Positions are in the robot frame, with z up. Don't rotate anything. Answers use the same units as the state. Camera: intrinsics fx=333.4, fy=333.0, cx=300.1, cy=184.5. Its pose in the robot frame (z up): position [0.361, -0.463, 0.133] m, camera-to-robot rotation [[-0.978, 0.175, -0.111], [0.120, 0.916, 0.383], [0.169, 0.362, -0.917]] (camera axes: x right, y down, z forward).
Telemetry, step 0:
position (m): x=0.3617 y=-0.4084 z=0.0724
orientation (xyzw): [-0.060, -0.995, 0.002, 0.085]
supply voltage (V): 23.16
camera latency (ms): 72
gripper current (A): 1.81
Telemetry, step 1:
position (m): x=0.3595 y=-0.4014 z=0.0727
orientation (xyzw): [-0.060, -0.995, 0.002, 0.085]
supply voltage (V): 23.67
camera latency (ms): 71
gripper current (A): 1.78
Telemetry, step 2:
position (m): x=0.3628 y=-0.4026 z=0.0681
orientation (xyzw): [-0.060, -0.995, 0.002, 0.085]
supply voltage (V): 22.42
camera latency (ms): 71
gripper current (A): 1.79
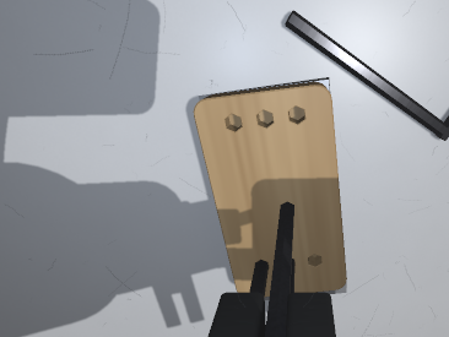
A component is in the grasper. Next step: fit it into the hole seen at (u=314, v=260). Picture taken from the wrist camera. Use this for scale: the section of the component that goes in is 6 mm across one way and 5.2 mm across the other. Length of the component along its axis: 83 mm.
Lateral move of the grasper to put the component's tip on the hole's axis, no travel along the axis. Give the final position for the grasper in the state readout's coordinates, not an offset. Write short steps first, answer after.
Now at x=0.3628 y=-0.4026 z=0.0681
Move by x=-0.0076 y=0.0274 z=0.0013
x: 0.3628 - 0.0076 = 0.3552
y: -0.4026 + 0.0274 = -0.3752
z: 0.0681 + 0.0013 = 0.0694
Answer: x=0.3552 y=-0.3752 z=0.0694

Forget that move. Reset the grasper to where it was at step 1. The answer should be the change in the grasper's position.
x=-0.0033 y=0.0012 z=0.0046
